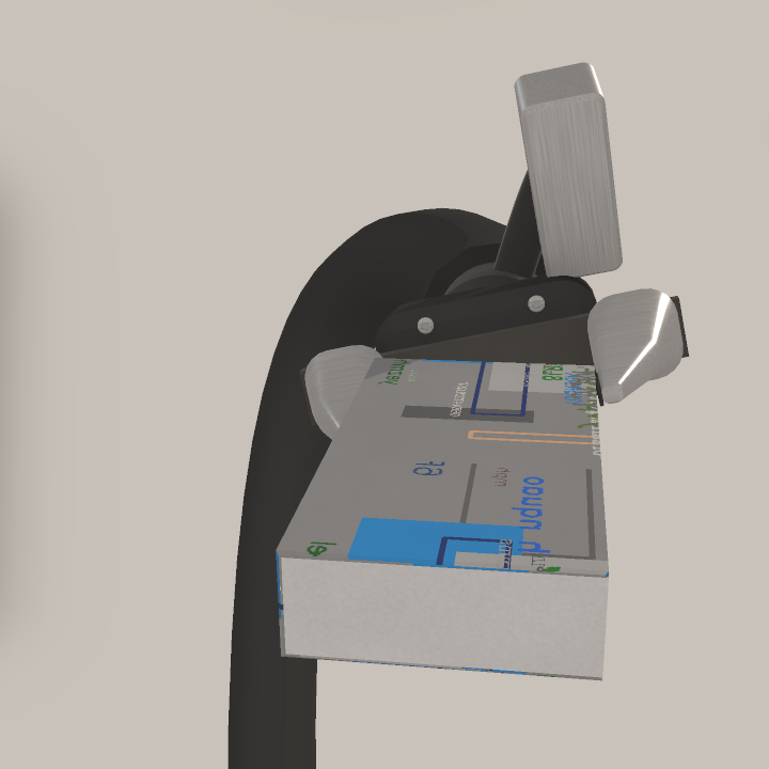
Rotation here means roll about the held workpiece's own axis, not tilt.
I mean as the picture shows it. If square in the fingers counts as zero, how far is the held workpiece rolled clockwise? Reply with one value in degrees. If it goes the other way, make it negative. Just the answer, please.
13

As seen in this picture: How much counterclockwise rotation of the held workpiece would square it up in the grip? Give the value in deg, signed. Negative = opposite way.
13
